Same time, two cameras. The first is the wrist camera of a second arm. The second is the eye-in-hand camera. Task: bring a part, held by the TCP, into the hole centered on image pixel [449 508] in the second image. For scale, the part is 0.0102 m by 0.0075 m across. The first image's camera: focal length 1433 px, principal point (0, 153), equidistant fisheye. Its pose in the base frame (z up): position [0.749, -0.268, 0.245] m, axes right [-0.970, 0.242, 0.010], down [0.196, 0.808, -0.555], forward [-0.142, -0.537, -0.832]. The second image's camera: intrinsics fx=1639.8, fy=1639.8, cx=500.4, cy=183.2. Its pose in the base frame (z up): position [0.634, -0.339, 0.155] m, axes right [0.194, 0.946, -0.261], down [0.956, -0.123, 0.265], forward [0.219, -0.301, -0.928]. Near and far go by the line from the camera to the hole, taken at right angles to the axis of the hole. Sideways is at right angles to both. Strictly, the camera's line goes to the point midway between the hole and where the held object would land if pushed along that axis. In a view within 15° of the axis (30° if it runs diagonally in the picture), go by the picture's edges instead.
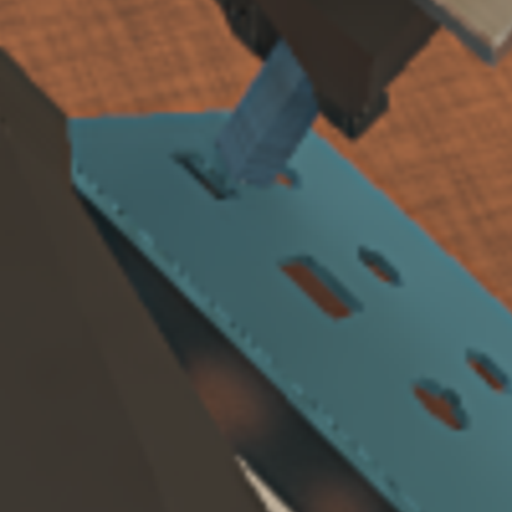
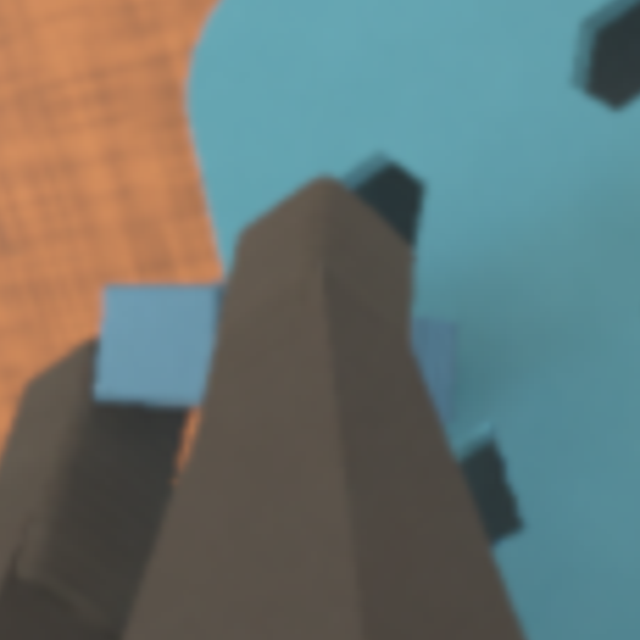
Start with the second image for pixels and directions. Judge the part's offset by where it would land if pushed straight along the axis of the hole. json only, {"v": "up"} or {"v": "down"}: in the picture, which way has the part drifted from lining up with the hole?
{"v": "up"}

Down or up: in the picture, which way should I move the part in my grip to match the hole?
down

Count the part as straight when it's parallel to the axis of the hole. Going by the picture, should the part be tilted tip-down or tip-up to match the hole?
tip-down

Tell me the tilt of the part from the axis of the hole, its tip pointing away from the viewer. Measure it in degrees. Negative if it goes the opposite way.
8

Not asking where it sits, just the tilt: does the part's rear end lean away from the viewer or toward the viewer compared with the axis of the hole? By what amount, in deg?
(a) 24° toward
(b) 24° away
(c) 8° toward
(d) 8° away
c

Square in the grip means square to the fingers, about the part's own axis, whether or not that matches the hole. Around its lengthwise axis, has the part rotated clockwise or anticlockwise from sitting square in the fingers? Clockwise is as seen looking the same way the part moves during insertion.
clockwise

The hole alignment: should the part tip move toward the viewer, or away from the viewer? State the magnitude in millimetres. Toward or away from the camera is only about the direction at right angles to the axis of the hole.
toward, 7.5 mm

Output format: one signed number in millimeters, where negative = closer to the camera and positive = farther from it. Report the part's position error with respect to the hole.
7.5

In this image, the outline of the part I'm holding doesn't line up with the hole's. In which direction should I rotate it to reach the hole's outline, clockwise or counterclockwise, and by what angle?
Counterclockwise, 29°.

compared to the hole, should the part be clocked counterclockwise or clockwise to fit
counterclockwise

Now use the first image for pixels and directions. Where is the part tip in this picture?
(241, 166)

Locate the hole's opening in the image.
(205, 174)

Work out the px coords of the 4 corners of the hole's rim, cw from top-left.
(170, 154), (194, 151), (239, 194), (216, 198)

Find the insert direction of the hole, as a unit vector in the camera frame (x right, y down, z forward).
[-0.50, 0.76, 0.41]

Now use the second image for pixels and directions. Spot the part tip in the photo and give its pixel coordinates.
(402, 372)

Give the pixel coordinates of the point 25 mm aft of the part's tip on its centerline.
(190, 346)

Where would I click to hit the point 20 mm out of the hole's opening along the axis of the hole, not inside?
(267, 459)

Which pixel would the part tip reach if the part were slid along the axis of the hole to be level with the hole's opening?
(411, 375)

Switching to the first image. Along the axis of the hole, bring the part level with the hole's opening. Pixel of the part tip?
(237, 171)

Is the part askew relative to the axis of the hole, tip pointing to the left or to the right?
right
